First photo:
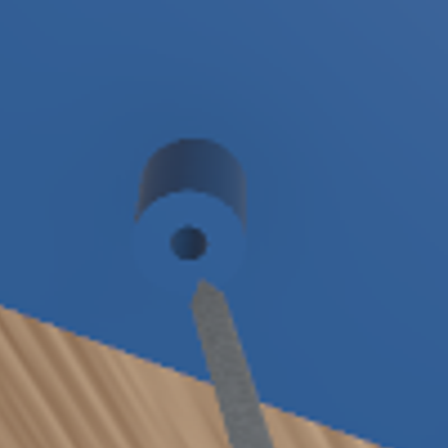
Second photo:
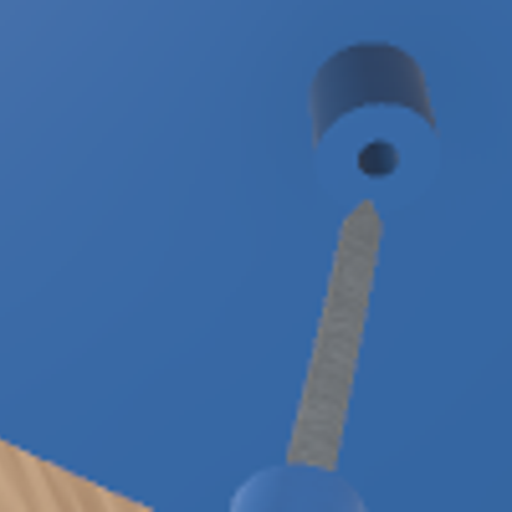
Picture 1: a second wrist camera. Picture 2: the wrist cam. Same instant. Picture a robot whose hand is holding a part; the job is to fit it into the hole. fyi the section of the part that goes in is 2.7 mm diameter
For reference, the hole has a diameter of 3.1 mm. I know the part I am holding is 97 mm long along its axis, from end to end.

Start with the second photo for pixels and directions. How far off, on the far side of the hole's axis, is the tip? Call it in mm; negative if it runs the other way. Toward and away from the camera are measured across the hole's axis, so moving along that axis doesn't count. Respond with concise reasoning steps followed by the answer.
The second photo: tip at x=367, y=201, hole at x=378, y=159
The first photo: tip at x=202, y=281, hole at x=188, y=243
Let g be the gap along the axis, d the offset away from the second photo's camera, and s the offset to the right in the second photo
s ≈ -1.2 mm
In the second photo it looks 2.9 mm out along the axis: 0.45 g + 0.89 d + 0.01 s = 2.9
In the first photo it looks 2.9 mm out along the axis: 0.42 g - 0.85 d + 0.31 s = 2.9
Solving: g = 7.1 mm, d = -0.3 mm
Answer: -0.3
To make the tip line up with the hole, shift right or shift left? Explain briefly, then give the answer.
Tip at x=367, y=201, hole at x=378, y=159
Gap along the axis ≈ 7.1 mm
Pushed straight in, it lands at x=361, y=158
Its miss has a component of 16.3 px left
Scale that way ≈ 13.44 px/mm
Offset = 16.3 / 13.44 = 1.2 mm
Answer: right
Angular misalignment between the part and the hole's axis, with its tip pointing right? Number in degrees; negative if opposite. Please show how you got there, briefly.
Tip at x=367, y=201
30 mm back along its center line: x=317, y=433
If it were straight, that would be at x=397, y=437
The difference has a component of 79.1 px left
At about 17.82 px/mm, that's 79.1 / 17.82 = 4.4 mm
Its back end leans asin(4.4 / 30) = 8° that way, so its tip points right
Answer: +8
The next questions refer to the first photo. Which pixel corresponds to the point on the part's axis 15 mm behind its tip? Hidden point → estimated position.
x=229, y=372
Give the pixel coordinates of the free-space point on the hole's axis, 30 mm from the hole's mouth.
x=176, y=435
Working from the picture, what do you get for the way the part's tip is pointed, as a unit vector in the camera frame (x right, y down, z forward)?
[-0.31, -0.49, 0.82]
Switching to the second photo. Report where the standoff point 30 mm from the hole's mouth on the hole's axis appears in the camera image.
x=410, y=373
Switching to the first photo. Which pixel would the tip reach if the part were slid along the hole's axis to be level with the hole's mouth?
x=204, y=243
